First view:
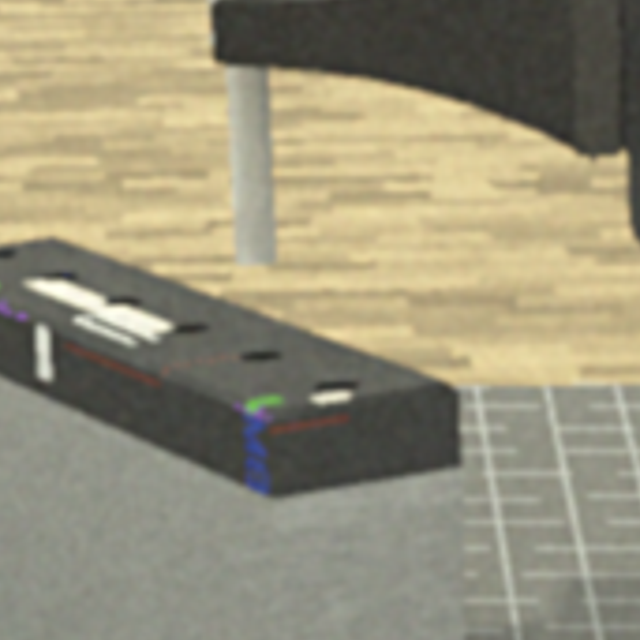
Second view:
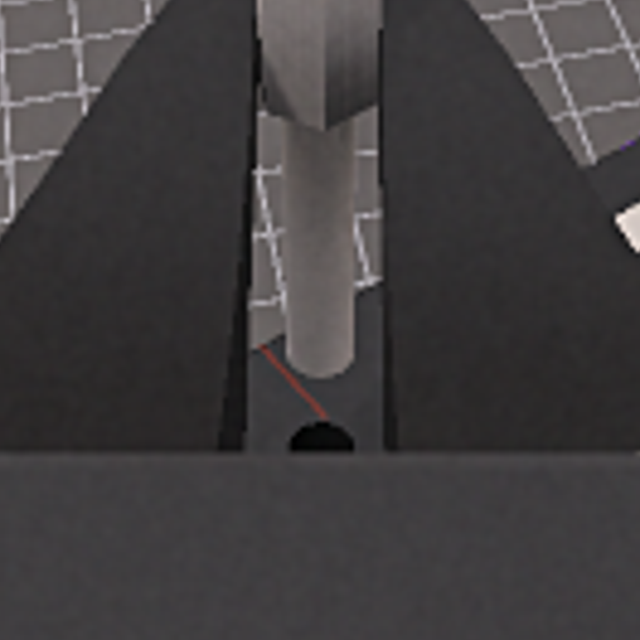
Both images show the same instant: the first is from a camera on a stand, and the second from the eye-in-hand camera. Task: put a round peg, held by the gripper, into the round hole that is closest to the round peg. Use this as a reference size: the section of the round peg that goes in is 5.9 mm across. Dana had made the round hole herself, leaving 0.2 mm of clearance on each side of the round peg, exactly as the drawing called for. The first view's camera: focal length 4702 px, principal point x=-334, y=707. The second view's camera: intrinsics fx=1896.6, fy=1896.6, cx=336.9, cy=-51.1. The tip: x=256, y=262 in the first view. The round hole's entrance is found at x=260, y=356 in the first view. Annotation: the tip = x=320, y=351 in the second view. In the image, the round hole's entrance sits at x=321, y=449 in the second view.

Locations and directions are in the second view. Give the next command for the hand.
It's lined up and straight, so push it straight in.
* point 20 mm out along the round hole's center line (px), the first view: x=254, y=216
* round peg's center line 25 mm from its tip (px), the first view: x=248, y=84
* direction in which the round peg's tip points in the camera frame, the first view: [0.08, 0.96, 0.28]
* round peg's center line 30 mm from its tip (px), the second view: x=318, y=94
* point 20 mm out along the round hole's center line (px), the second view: x=319, y=300
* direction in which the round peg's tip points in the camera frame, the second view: [0.00, 0.79, 0.61]
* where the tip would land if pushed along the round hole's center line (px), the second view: x=321, y=449
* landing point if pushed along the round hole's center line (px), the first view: x=261, y=356
